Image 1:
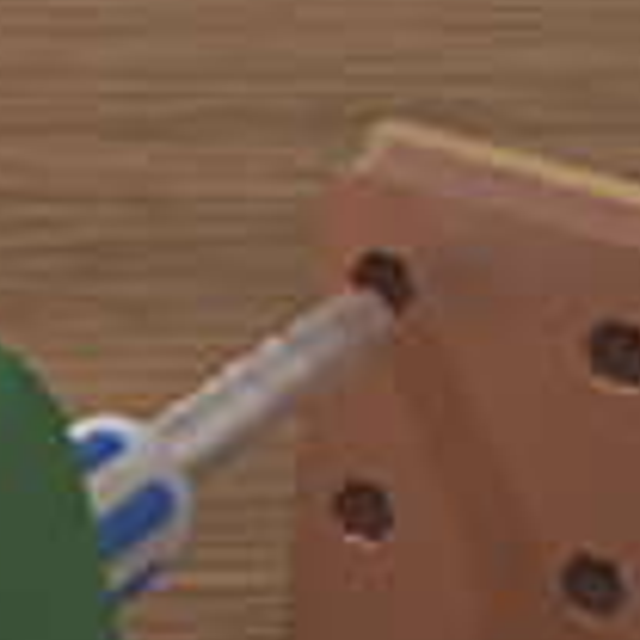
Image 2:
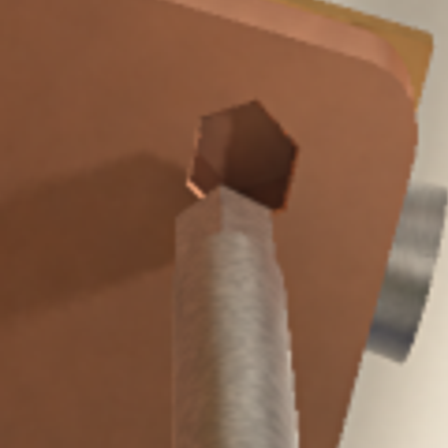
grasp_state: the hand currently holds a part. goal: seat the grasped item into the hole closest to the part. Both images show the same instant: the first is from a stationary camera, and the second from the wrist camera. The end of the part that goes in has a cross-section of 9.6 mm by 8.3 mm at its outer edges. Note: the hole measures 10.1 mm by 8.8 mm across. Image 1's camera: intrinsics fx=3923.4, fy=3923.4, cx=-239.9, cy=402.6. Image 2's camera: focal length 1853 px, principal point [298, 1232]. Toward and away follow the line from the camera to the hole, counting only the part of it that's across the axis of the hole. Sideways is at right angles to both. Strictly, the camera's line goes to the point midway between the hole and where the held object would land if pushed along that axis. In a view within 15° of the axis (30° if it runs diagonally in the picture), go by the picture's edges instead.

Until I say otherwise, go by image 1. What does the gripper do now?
Swing the part's rear end 9 degrees away from the camera, pivoting on its tip. Roll it 18 degrees clockwise, as seen from its rear end. Move the part 2.7 mm up in the image and 2.3 mm away from the camera. Then push it straight in.
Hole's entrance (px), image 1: [382, 285]
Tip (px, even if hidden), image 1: [364, 321]
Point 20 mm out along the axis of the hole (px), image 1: [305, 334]
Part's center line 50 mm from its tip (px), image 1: [205, 433]
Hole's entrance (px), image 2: [243, 165]
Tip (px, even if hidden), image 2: [225, 240]
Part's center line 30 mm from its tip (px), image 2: [233, 408]
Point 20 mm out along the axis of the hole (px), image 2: [235, 227]
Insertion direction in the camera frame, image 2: [0.01, -0.68, 0.73]
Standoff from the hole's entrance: 10.9 mm
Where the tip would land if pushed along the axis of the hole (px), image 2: [230, 206]
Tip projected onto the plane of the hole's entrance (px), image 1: [405, 295]
